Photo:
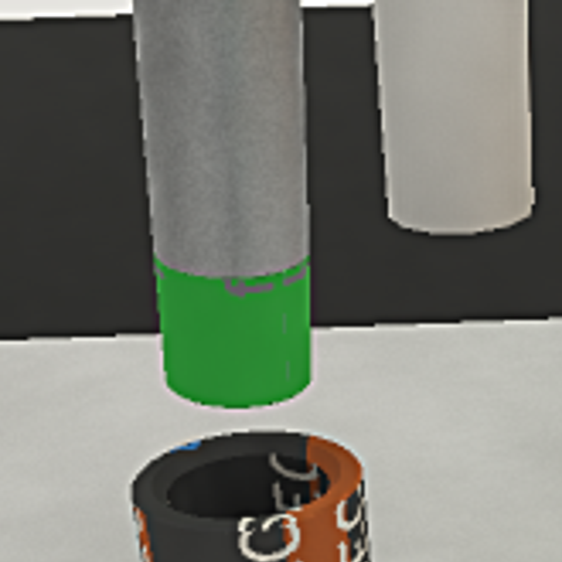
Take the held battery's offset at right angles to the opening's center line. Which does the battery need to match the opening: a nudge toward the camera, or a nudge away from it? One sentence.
It needs a nudge toward the camera.

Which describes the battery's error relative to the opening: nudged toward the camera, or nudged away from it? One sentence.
It's nudged away from the camera.

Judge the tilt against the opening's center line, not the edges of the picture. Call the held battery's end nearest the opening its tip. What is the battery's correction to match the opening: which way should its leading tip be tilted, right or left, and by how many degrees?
Right, 4 degrees

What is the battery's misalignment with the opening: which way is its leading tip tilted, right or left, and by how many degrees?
Left, 4 degrees

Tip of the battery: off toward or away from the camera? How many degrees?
Away, 3°
